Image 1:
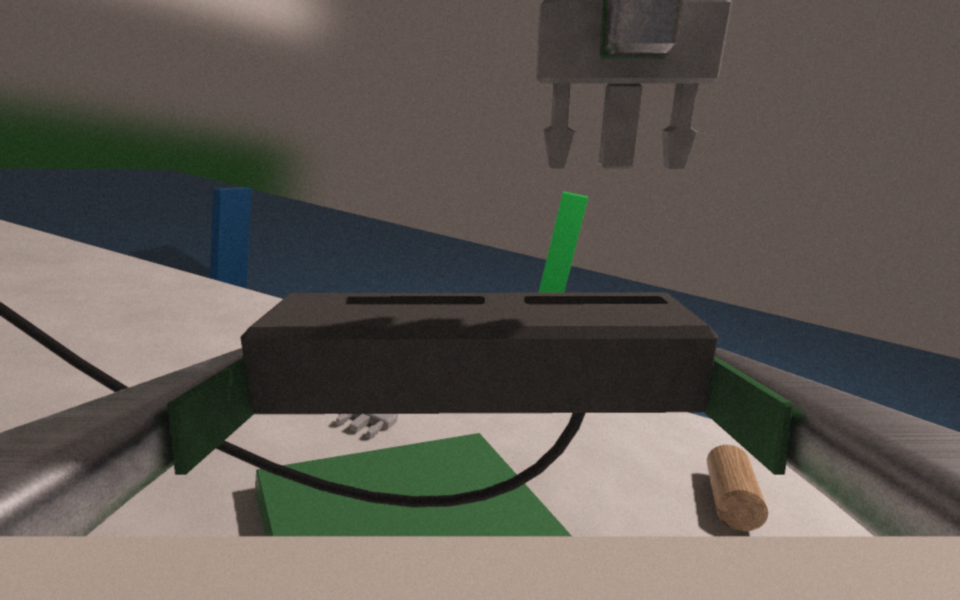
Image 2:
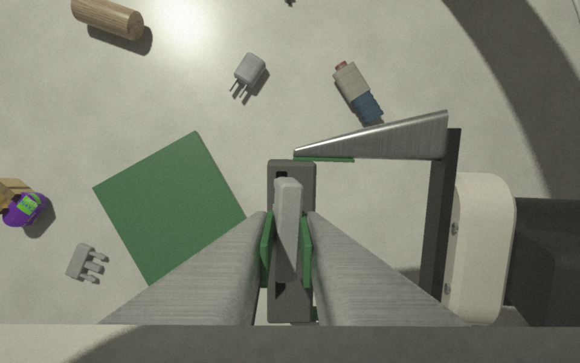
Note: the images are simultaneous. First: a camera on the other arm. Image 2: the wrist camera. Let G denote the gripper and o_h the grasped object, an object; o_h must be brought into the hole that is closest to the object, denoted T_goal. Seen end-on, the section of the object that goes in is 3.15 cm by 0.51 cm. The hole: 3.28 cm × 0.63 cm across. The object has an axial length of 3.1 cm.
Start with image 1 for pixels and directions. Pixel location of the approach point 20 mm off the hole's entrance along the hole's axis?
(601, 212)
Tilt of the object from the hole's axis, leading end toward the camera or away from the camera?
Away
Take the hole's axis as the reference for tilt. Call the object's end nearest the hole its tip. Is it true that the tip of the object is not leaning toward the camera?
Yes
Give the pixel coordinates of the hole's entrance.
(594, 299)
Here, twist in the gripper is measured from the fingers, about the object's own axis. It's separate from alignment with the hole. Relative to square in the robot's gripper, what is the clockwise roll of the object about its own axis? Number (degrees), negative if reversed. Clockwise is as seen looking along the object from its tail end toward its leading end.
3
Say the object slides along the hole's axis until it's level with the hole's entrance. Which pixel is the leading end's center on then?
(604, 297)
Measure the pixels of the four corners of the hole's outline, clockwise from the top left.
(522, 296), (660, 295), (670, 304), (525, 304)
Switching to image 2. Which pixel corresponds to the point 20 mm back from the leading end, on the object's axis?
(284, 224)
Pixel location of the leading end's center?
(277, 210)
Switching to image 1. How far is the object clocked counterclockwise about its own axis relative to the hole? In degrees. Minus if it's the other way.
-3
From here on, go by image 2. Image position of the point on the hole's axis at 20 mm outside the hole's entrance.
(282, 211)
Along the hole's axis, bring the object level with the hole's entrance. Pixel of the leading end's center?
(277, 196)
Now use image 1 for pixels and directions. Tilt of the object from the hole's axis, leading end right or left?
Left
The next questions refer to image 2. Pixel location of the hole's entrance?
(281, 201)
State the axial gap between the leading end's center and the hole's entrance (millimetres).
30
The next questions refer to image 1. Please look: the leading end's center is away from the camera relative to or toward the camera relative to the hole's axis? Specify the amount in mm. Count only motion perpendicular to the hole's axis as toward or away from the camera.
3 mm away
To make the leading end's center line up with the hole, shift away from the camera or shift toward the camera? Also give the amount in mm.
3 mm toward
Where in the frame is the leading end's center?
(614, 166)
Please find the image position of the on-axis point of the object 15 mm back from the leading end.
(623, 91)
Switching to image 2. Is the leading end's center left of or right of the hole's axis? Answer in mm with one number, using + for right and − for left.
-2
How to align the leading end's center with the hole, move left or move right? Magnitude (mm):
2 mm right
